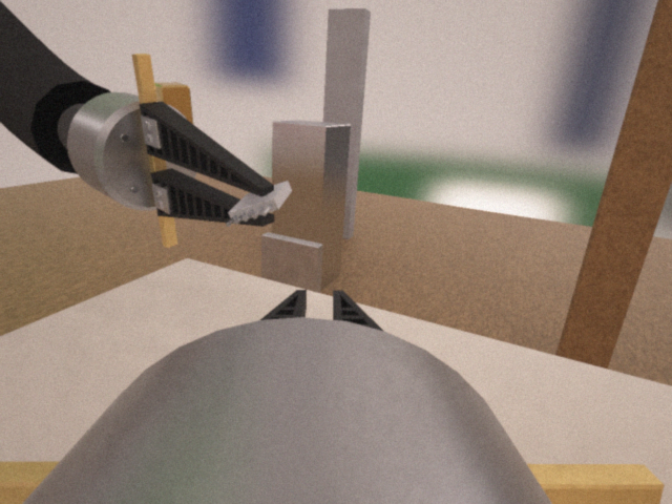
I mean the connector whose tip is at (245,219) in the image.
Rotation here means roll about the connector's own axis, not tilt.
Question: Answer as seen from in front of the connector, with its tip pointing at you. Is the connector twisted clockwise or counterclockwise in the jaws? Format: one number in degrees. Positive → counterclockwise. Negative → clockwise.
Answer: +24
